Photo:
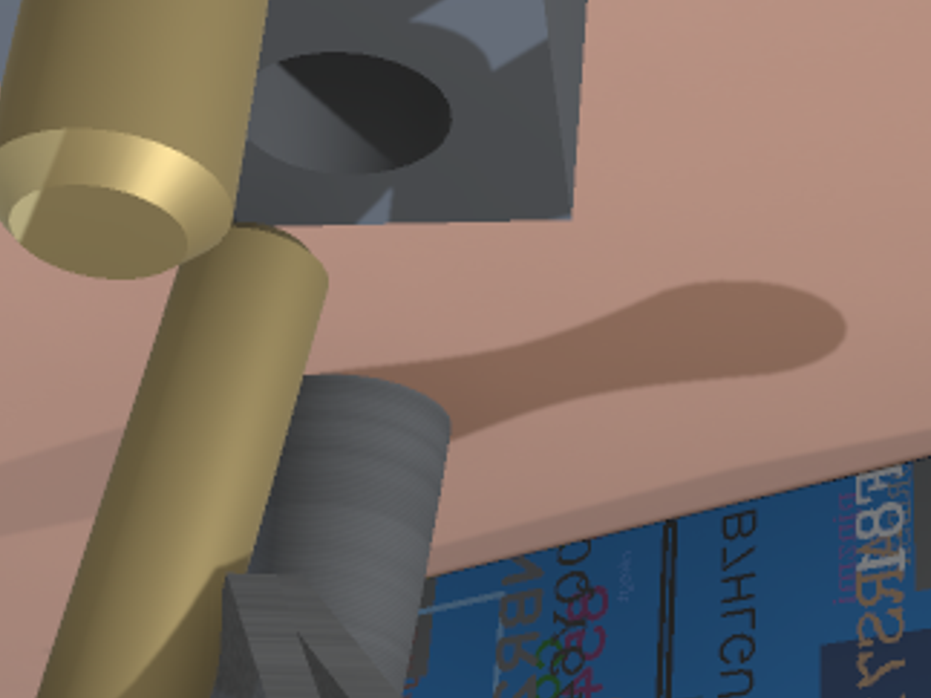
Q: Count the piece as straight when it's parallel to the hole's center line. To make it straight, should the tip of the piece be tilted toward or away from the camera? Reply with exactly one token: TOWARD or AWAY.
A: TOWARD

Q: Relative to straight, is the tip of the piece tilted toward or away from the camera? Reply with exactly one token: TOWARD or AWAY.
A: AWAY

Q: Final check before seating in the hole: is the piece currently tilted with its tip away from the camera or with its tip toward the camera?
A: It is tilted with its tip 2° away from the camera.

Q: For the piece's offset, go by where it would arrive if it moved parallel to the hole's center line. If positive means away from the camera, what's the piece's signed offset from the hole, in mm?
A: +13 mm

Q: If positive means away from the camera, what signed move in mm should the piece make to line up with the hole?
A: -13 mm

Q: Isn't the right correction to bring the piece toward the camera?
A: Yes

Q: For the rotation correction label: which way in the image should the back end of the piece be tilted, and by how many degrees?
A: Right, 7°

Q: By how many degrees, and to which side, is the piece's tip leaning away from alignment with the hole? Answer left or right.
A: 7 degrees, right

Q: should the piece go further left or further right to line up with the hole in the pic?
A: further right
